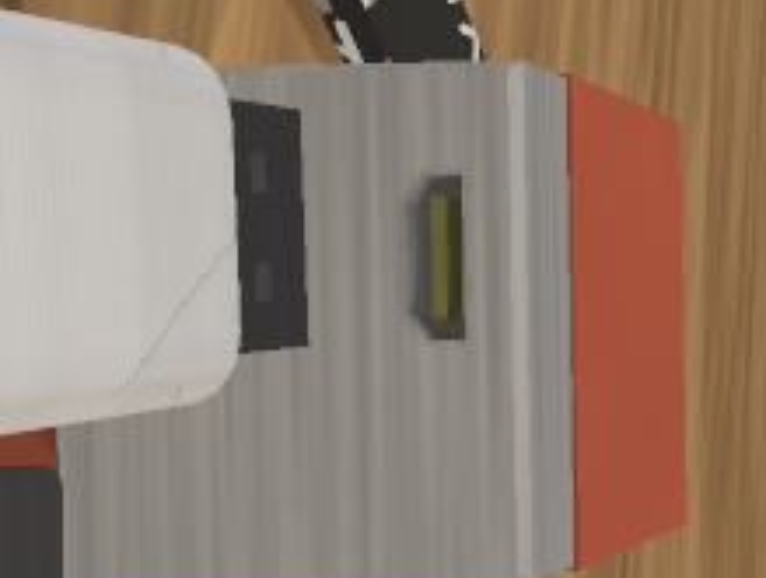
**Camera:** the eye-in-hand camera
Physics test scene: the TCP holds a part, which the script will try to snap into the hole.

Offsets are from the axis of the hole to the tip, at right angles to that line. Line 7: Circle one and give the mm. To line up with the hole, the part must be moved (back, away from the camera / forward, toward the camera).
Back, away from the camera, 11 mm
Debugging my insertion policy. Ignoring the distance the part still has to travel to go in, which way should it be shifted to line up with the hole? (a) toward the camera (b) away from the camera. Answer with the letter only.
b
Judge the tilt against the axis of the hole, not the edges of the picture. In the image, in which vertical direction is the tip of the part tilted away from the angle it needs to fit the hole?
Up
